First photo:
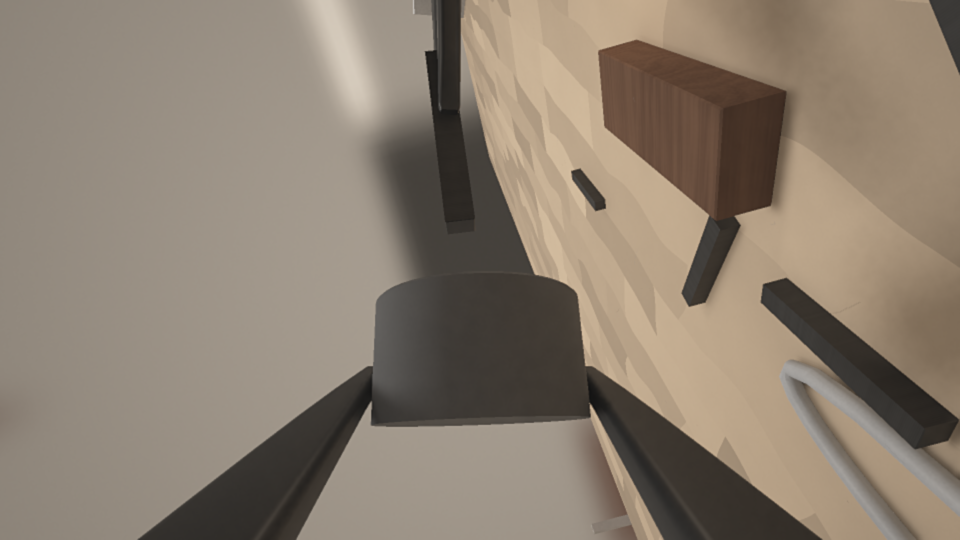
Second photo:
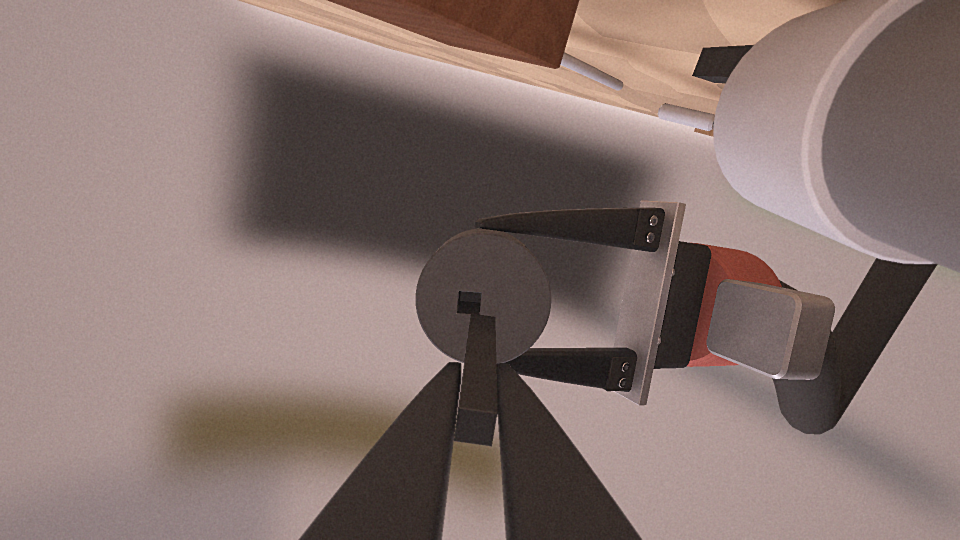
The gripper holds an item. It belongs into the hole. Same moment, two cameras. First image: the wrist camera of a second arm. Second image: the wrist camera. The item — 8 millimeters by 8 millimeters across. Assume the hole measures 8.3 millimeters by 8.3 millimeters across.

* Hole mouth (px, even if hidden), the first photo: x=471, y=308
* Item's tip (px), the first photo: x=460, y=227
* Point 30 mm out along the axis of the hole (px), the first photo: x=468, y=207
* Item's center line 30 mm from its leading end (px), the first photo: x=448, y=134
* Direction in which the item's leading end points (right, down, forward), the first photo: [0.13, 0.93, -0.34]
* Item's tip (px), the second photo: x=481, y=326
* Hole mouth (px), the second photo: x=469, y=303
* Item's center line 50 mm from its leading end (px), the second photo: x=476, y=407
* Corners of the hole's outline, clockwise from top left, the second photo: x=458, y=291, x=481, y=293, x=479, y=315, x=457, y=313
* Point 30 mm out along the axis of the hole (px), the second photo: x=466, y=324
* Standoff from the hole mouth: 21 mm
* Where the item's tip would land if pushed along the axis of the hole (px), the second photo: x=481, y=311
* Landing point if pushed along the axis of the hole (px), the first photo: x=462, y=303
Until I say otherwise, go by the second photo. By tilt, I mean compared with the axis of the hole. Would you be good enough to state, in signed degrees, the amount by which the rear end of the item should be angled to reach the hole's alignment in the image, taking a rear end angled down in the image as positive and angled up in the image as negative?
-5.5°
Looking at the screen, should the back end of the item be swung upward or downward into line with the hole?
upward
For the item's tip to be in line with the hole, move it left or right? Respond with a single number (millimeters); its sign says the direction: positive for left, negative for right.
5
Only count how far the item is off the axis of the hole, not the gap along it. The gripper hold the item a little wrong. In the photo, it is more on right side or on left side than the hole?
Right side
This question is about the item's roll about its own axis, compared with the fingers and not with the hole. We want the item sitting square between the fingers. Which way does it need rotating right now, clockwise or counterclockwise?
It needs rotating counterclockwise, by 6.7°.
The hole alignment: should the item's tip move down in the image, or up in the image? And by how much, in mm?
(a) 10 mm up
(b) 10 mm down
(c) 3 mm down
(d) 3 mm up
d
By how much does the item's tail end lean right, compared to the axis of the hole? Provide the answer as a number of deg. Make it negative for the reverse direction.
-1.0
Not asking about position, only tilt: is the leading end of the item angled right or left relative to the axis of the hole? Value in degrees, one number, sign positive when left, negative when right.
-1.0
